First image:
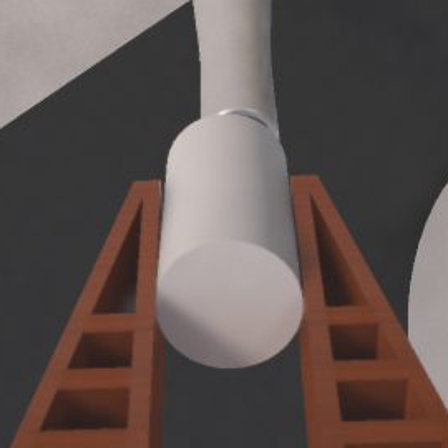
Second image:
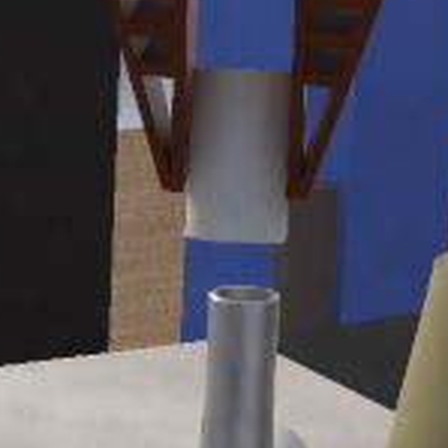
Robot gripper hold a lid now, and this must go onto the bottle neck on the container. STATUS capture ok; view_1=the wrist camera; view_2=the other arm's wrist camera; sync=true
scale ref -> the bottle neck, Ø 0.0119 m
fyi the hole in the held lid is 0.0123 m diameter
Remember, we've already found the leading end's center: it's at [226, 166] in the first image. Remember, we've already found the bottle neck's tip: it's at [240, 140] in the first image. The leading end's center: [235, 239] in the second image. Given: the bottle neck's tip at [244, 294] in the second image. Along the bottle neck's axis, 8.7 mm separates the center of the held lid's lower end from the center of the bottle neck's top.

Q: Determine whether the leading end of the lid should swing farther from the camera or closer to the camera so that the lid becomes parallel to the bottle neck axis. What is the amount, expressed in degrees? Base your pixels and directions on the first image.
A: closer, 10°
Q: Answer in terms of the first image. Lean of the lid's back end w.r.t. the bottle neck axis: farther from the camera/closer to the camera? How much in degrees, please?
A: closer, 10°
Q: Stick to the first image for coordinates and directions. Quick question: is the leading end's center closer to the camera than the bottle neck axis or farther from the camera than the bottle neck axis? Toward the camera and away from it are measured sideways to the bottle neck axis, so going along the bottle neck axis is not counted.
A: closer
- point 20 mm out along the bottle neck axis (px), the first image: [246, 241]
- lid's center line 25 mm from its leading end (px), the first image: [228, 284]
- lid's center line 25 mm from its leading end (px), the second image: [242, 91]
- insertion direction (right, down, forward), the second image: [-0.04, 0.98, 0.19]
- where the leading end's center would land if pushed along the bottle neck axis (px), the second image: [232, 288]
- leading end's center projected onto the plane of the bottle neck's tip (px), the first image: [225, 126]
